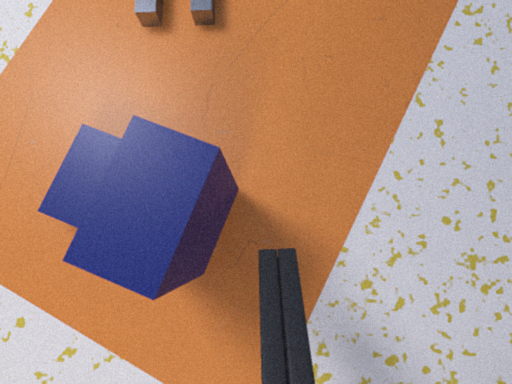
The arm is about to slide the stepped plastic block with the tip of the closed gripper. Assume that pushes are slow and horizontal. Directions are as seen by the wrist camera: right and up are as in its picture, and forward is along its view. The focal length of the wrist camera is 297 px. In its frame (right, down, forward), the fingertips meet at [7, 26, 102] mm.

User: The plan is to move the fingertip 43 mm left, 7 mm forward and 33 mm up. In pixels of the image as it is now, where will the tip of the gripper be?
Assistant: [157, 171]

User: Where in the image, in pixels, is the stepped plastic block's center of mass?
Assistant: [156, 205]

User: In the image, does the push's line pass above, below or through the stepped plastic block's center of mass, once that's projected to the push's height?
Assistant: Above it

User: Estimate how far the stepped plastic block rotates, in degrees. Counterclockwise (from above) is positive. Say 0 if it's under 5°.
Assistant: 24

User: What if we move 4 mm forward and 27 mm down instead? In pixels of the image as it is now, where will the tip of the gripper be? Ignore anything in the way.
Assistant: [276, 338]

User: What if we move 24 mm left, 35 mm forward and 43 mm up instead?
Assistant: [219, 155]

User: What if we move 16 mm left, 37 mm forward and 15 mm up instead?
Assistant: [237, 215]
